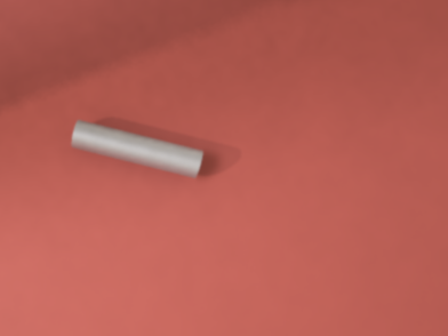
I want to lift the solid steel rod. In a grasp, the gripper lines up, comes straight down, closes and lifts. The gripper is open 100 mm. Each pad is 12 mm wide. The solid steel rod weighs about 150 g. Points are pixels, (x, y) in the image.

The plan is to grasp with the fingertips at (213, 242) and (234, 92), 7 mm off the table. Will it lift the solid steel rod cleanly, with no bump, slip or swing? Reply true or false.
false
